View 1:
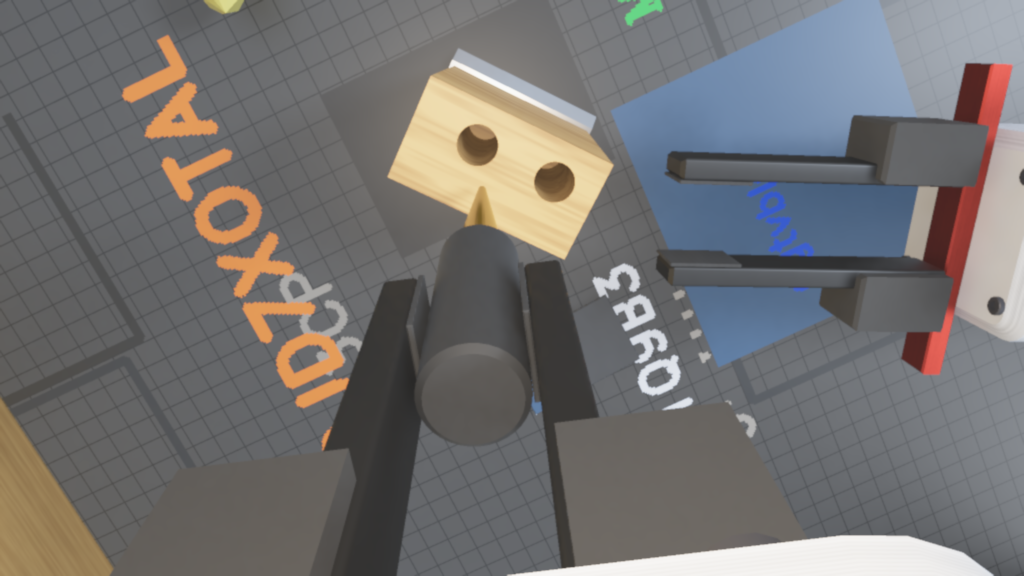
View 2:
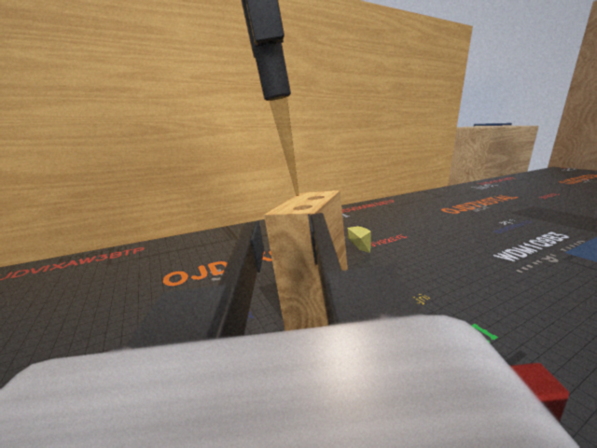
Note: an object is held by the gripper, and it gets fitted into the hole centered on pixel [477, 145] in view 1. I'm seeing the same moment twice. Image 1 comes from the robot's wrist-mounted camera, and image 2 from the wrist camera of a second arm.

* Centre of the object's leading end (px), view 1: (482, 189)
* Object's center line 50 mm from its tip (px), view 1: (479, 252)
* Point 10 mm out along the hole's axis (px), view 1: (475, 150)
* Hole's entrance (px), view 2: (315, 197)
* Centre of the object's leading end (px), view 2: (297, 195)
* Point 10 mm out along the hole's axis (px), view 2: (313, 181)
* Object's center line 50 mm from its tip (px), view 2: (279, 107)
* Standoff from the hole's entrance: 3.3 mm
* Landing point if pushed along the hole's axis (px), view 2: (298, 200)
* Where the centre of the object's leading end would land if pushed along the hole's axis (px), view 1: (482, 187)
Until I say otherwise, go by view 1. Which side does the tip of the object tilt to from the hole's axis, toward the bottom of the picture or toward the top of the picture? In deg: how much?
Up, 3 deg
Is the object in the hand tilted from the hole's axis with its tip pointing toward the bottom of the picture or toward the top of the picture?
Up
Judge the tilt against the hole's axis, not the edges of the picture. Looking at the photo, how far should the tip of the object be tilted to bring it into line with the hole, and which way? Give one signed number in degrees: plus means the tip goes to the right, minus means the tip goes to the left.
2°
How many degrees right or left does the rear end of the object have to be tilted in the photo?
2° left.
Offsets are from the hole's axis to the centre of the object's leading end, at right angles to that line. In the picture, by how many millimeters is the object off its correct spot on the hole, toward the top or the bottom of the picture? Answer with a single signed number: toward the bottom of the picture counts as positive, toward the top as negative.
+11.0 mm
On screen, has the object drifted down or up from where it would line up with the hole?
Down
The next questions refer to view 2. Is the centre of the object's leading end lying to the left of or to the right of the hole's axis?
Left
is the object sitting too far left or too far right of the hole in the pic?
too far left
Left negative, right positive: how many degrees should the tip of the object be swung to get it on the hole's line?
-3°
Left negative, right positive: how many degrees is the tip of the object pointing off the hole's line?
3°
